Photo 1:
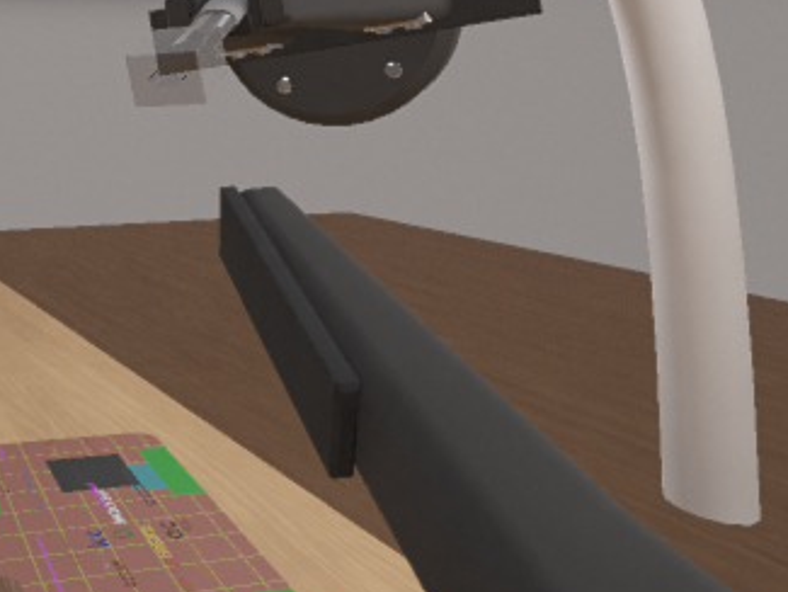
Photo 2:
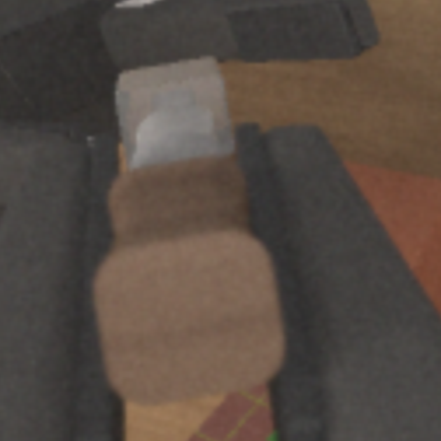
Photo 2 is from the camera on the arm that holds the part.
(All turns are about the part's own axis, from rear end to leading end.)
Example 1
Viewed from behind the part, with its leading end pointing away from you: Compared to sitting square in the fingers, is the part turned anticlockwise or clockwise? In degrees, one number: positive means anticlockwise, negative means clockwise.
5
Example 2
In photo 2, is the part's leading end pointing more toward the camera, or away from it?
away
